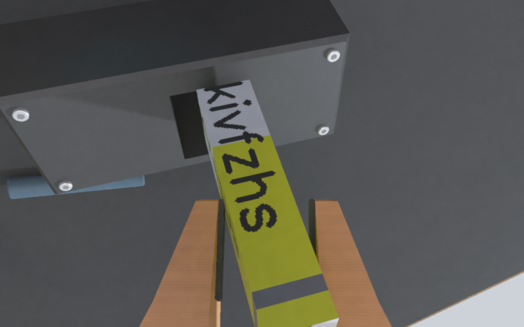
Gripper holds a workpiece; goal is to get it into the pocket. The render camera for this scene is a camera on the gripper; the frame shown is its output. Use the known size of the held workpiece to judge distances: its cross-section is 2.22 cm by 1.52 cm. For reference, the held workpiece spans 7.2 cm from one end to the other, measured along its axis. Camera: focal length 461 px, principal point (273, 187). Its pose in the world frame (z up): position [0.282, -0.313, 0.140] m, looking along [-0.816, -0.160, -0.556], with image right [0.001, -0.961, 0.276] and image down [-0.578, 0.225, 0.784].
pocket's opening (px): (212, 123)
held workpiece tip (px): (226, 112)
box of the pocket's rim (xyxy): [168, 81, 248, 159]
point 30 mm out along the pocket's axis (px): (233, 196)
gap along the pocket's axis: 7 mm
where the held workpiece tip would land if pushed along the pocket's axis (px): (221, 97)
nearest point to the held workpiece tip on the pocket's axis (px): (216, 138)
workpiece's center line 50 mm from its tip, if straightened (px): (272, 256)
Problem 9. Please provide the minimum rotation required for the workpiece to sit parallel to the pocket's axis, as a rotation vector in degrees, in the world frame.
[0, 0, 0]
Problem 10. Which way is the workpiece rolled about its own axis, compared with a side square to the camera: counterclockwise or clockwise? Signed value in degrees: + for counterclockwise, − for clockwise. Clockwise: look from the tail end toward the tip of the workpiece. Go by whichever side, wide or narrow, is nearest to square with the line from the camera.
-8
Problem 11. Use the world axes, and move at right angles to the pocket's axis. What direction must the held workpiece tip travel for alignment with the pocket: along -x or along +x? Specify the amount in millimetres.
-x, 10 mm
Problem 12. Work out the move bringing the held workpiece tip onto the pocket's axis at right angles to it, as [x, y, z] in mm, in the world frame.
[-10.3, 4.1, 0.0]
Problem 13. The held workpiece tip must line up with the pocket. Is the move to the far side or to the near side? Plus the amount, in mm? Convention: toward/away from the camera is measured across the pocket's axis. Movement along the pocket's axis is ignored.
far side, 10 mm
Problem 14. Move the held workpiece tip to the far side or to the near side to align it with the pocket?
far side
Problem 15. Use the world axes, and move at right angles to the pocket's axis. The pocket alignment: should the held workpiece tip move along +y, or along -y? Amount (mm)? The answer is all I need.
+y, 4 mm
